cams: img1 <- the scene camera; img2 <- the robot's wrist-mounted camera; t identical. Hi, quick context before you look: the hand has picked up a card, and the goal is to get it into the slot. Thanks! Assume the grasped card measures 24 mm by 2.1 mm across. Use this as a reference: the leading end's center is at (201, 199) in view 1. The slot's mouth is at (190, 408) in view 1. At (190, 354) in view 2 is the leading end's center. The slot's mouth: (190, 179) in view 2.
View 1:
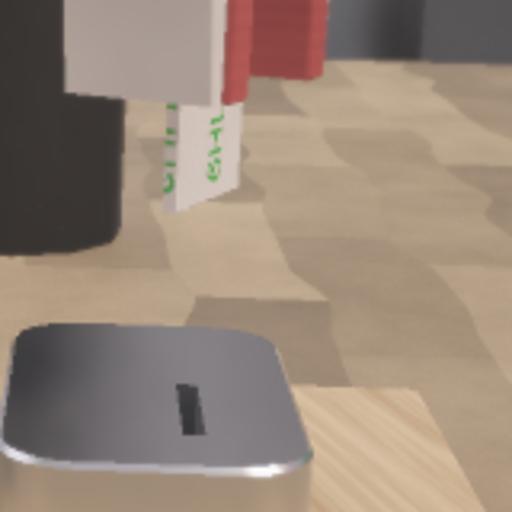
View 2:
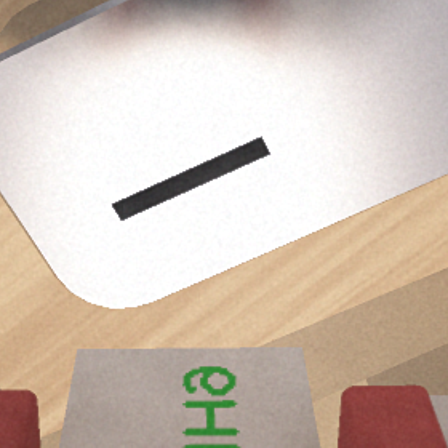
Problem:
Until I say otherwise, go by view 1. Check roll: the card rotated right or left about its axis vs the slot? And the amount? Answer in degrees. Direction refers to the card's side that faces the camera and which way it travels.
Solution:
Left, 27°
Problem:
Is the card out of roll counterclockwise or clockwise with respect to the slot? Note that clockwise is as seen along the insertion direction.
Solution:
Clockwise
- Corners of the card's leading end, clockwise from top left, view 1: (162, 212), (225, 186), (237, 188), (175, 214)
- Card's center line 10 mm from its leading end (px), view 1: (204, 135)
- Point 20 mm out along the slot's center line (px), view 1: (196, 287)
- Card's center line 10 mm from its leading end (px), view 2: (189, 436)
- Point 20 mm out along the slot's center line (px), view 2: (190, 268)
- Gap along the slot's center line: 33.9 mm
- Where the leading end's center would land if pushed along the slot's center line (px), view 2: (190, 179)
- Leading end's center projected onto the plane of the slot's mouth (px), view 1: (190, 408)
